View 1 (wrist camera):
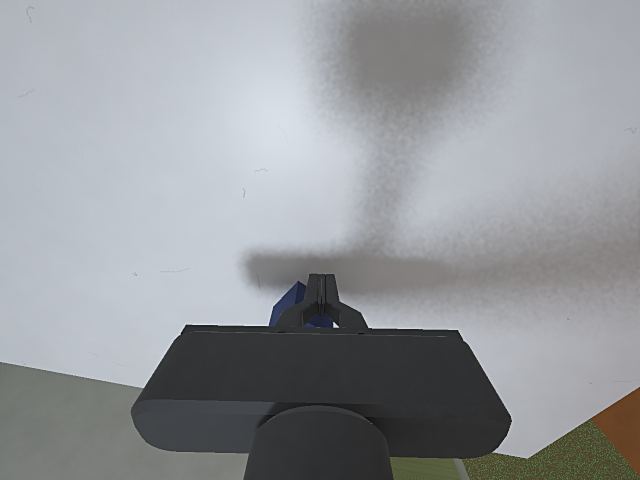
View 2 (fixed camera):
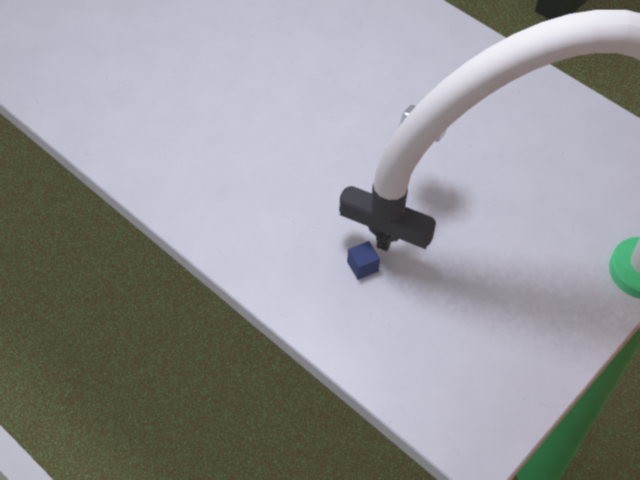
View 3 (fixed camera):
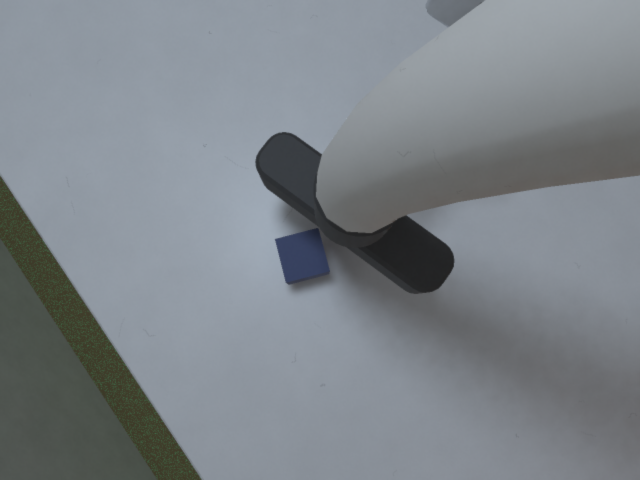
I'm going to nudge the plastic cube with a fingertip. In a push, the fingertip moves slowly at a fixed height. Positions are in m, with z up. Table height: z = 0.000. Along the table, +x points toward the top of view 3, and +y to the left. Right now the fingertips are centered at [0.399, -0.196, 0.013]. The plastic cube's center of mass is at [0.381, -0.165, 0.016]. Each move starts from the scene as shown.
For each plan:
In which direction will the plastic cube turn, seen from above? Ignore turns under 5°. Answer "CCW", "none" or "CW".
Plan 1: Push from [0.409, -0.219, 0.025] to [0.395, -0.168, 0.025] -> CCW
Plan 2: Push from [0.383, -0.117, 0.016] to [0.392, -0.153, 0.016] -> CW
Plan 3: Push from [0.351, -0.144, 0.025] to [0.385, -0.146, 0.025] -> CW
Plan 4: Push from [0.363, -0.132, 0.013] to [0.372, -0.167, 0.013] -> CCW
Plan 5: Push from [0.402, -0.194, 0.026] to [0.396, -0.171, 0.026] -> CCW
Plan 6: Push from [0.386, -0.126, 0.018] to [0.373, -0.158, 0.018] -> CCW
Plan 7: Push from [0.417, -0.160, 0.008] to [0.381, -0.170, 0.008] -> CW
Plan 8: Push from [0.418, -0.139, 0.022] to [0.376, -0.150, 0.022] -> CCW
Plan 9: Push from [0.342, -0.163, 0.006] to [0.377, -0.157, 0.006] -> CW
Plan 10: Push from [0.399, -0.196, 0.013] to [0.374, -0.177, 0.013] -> CW
